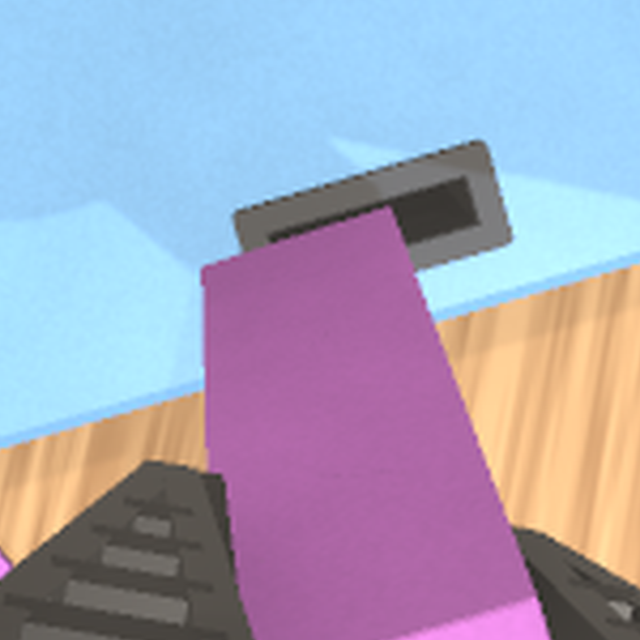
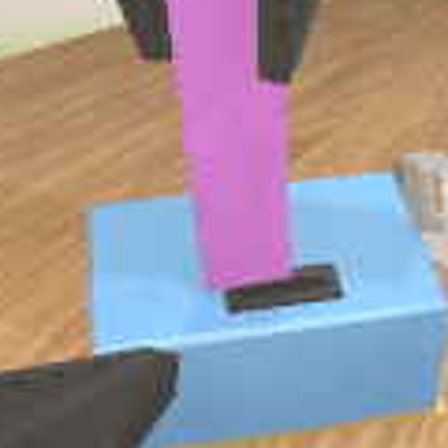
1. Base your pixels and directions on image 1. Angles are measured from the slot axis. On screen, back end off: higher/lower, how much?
Lower, 7°
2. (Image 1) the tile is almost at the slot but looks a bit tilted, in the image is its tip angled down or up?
its tip is angled up.
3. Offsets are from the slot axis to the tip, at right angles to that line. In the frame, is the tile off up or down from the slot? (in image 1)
down
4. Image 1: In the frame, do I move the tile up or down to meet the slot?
up
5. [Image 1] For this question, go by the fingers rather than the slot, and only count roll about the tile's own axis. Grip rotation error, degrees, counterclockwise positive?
+30°
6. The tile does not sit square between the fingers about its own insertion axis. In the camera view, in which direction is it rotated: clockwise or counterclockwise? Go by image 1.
Counterclockwise
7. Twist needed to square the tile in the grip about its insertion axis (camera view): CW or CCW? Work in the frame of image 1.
CW
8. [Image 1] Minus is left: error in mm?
-7.7 mm
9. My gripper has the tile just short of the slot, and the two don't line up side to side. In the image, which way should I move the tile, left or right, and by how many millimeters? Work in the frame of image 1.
Right, 7.7 mm
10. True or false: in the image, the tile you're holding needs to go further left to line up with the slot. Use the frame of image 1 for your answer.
False
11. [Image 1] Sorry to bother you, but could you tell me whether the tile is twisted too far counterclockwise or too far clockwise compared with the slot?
Counterclockwise
